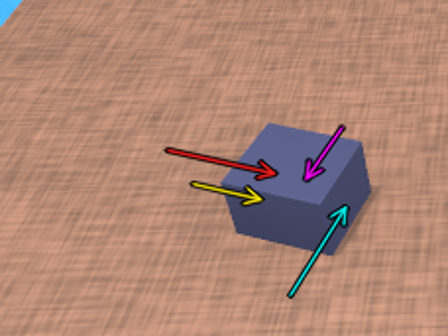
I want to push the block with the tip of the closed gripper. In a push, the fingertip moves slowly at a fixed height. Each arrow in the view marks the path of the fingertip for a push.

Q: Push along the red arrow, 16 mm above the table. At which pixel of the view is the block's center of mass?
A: (299, 187)

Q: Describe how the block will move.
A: It slides along with almost no turn.
